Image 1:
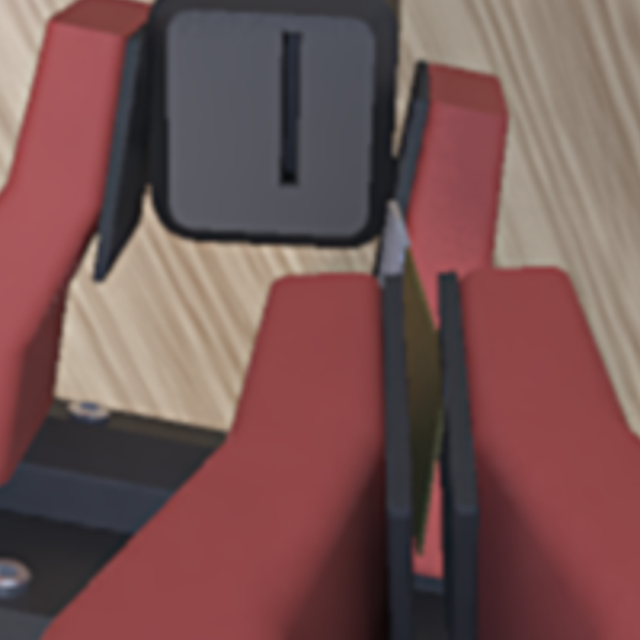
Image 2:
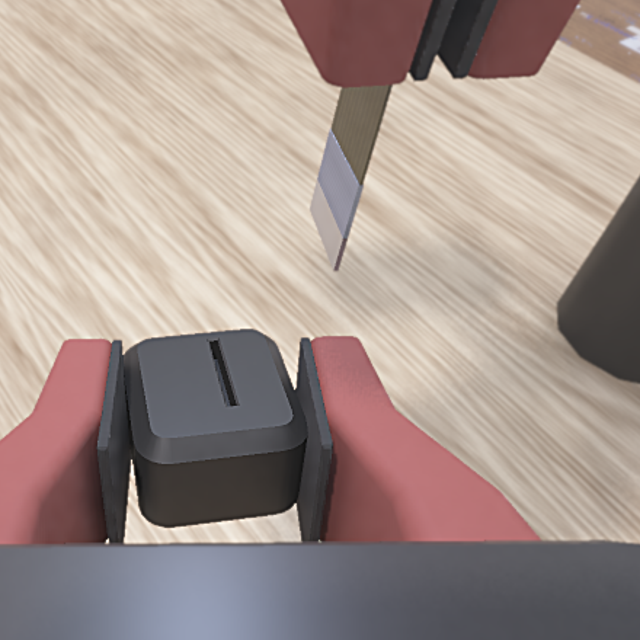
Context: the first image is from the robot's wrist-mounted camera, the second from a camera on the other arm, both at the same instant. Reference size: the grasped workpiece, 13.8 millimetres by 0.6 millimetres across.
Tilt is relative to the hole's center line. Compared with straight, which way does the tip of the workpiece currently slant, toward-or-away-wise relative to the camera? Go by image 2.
Toward the camera
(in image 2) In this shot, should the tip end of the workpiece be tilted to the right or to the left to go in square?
It should be tilted to the right.
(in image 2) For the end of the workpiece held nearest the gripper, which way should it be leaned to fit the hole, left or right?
left
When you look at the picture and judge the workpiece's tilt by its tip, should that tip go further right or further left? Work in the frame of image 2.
The tip should go further right.
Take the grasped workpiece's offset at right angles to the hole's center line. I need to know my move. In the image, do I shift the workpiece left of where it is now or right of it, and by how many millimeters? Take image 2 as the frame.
Left of it, 11.3 mm
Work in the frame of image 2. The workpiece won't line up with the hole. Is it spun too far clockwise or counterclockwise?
It's spun 5° too far clockwise.
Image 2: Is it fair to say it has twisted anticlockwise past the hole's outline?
No
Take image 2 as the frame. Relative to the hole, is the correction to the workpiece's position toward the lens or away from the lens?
Away from the lens
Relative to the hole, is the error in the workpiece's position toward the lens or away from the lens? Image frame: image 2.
Toward the lens
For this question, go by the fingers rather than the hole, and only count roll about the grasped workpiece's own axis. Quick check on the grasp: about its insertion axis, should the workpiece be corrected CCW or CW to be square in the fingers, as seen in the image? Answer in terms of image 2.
CCW
